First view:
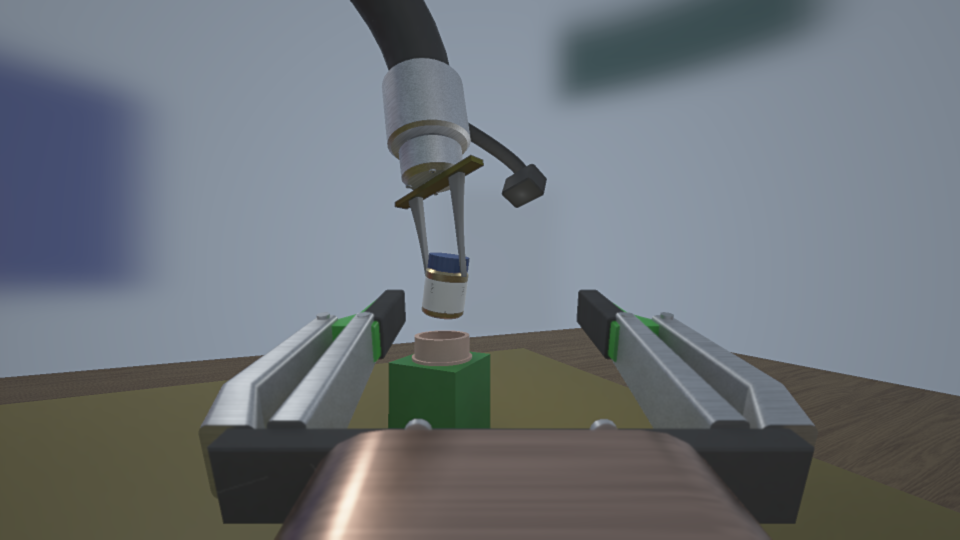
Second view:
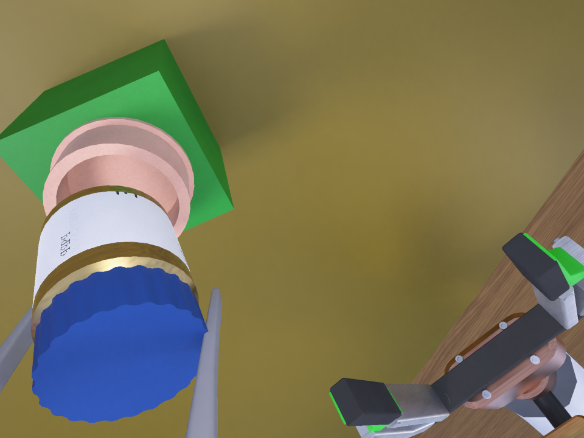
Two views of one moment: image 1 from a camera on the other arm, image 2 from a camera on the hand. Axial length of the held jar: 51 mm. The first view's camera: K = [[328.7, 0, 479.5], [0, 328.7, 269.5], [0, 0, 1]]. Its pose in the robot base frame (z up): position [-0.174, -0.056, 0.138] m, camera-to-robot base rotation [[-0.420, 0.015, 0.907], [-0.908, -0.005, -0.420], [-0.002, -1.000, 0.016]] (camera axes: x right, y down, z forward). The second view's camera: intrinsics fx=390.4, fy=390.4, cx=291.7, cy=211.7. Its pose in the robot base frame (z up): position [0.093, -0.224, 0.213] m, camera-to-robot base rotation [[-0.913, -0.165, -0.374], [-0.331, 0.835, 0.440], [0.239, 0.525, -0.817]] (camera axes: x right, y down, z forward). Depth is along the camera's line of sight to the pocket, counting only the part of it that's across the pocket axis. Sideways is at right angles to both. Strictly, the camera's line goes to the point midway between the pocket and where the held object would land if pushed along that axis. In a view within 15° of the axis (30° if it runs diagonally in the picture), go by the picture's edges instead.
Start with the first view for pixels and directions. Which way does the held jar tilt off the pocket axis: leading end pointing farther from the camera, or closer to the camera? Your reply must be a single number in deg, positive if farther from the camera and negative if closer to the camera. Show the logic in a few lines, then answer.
If it were straight, the held jar would be seen about 83° from end-on
It's seen about 74° from end-on
Its tail end leans 83 - 74 = 9° closer to the camera, so its leading end points farther from the camera
So: 9
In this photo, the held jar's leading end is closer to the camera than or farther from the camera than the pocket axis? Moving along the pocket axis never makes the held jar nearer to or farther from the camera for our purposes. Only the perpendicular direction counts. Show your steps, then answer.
The first view: leading end at [442, 313], pocket at [442, 334]
The second view: leading end at [110, 235], pocket at [120, 206]
Let g be the gap along the axis, d the offset away from the first view's camera, and s the offset to the right in the first view
s ≈ 0.2 mm
In the first view it looks 18.1 mm out along the axis: 0.98 g + 0.18 d = 18.1
In the second view it looks -1.1 mm across the axis (right is positive): -0.96 d + 0.26 s = -1.1
Solving: g = 18.2 mm, d = 1.2 mm
So: farther
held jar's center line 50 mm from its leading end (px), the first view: [449, 256]
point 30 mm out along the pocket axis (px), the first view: [442, 299]
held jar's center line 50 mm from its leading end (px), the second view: [129, 363]
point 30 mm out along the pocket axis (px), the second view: [107, 261]
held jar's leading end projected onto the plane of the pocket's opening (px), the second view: [117, 205]
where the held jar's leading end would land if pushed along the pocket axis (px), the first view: [442, 334]
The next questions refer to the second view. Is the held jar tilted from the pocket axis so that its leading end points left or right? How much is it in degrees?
left, 11°
